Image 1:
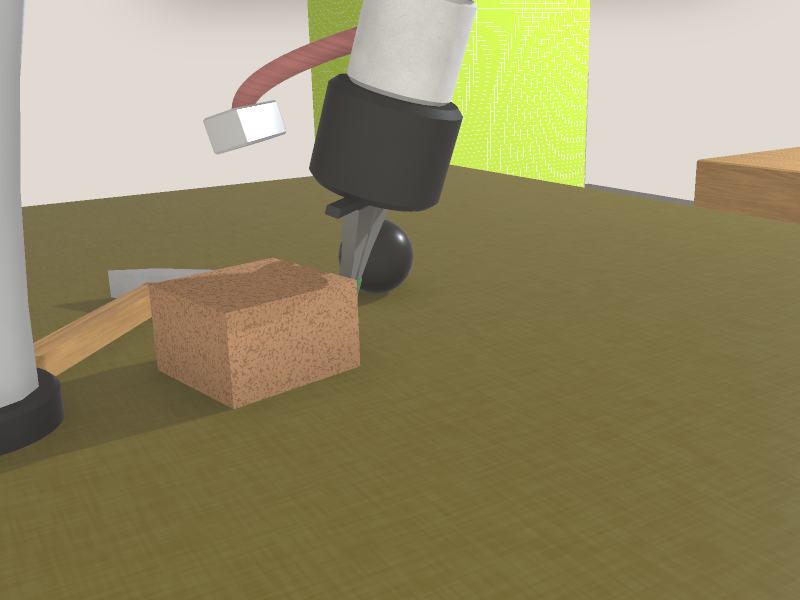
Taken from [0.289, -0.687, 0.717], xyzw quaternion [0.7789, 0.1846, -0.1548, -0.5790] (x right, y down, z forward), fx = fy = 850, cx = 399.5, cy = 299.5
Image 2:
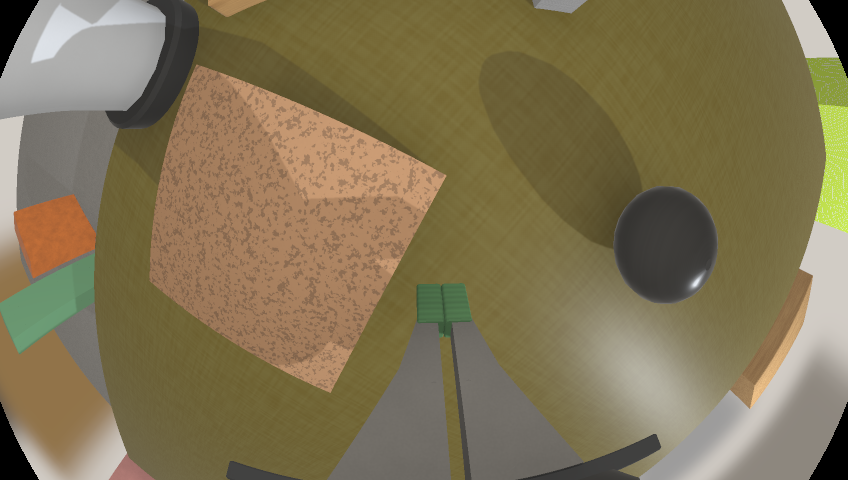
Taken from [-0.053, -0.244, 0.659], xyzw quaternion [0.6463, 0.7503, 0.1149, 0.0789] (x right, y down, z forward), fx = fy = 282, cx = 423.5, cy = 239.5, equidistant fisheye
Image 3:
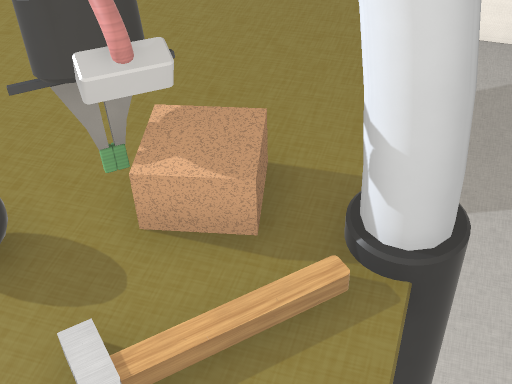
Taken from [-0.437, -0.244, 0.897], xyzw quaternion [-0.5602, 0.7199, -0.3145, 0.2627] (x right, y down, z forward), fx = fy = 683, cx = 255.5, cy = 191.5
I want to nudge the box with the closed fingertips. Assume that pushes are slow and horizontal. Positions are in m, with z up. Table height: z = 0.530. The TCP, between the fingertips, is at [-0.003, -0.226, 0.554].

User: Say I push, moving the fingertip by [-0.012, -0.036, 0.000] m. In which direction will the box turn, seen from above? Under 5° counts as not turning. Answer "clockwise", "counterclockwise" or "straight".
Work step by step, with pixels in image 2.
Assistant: The push goes from [440, 292] to [357, 253].
In image 2, it goes mostly left.
The center of mass is at [282, 221]. Projected to the push's height, it's at [286, 219].
The push's line passes through the center of mass.
Pushing left, through the center of mass, slides it with almost no turn.
Answer: straight

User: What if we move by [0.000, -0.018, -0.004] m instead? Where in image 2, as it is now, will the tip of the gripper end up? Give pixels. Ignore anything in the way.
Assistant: [396, 282]

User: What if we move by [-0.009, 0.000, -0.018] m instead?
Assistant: [440, 259]

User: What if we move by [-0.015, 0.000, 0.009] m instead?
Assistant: [449, 268]

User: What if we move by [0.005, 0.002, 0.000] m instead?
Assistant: [443, 302]
